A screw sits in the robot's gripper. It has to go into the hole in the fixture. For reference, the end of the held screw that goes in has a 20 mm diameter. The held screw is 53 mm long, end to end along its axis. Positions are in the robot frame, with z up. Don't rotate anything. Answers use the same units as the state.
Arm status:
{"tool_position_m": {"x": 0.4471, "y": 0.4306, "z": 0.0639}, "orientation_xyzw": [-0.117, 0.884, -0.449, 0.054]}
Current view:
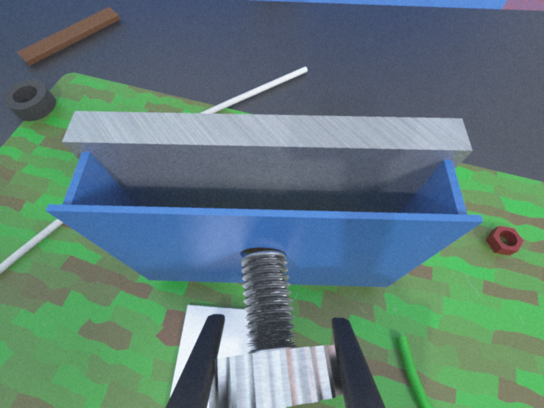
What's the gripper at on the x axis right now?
0.4471 m
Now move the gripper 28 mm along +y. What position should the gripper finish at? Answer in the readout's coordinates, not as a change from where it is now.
{"x": 0.4471, "y": 0.4586, "z": 0.0639}
